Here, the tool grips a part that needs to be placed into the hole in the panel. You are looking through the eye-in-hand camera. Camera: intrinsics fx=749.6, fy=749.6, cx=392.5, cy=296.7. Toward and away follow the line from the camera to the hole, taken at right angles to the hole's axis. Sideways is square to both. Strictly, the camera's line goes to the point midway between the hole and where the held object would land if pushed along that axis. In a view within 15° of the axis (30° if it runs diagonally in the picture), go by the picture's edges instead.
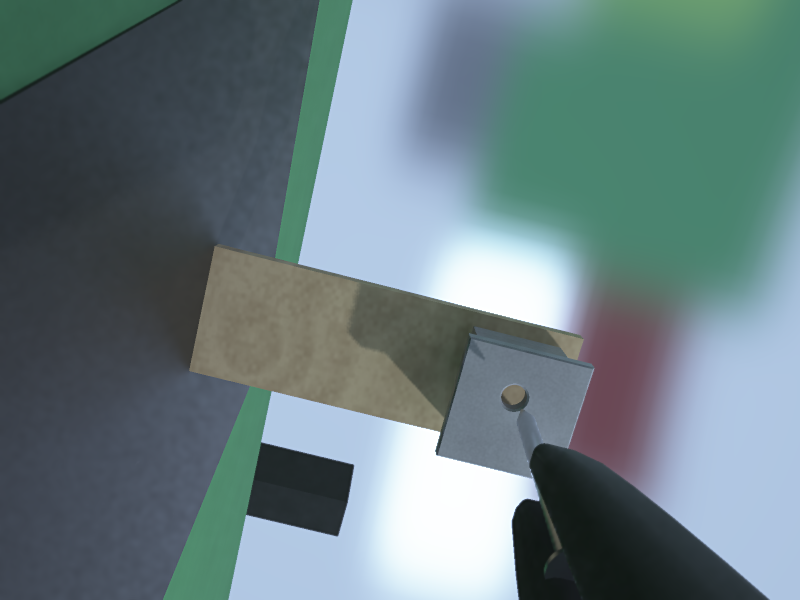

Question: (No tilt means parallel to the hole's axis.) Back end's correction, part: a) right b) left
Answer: a
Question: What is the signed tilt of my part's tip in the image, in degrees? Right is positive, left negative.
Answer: 2.5°
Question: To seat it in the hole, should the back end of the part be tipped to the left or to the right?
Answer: right
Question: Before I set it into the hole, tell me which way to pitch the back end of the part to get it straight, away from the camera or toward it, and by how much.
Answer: Toward the camera by 2.8°
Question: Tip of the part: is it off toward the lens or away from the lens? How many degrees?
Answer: Toward the lens, 2.8°
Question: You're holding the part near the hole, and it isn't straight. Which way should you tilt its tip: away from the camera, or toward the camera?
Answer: away
